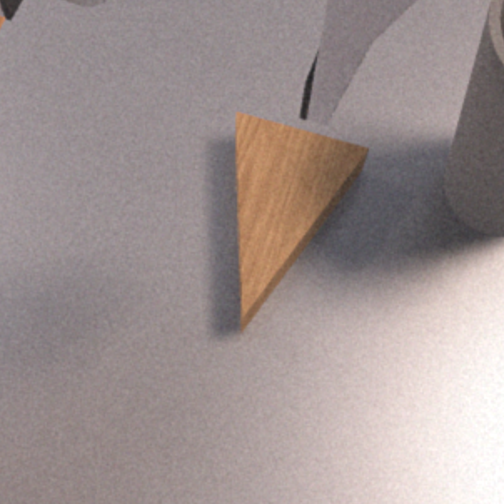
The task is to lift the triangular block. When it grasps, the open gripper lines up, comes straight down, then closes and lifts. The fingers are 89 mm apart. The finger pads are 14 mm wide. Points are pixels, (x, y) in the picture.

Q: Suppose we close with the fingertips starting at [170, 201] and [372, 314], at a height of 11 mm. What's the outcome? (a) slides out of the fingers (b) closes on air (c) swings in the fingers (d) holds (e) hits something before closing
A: d
